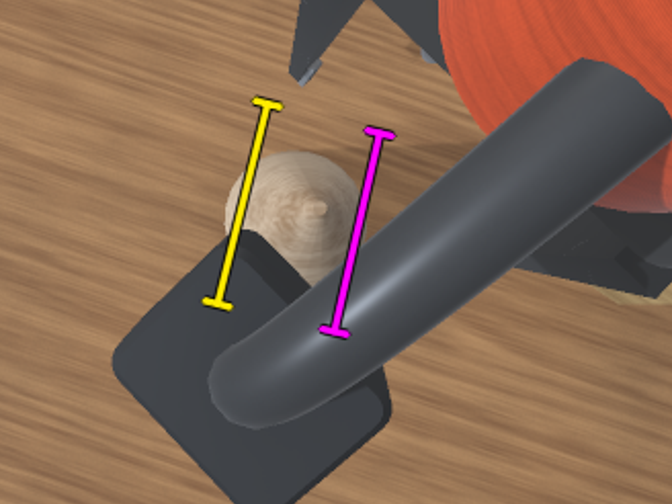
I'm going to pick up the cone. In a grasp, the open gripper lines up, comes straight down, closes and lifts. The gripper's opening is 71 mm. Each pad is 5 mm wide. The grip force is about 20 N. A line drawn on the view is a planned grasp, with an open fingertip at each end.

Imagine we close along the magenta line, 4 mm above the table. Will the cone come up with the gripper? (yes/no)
no
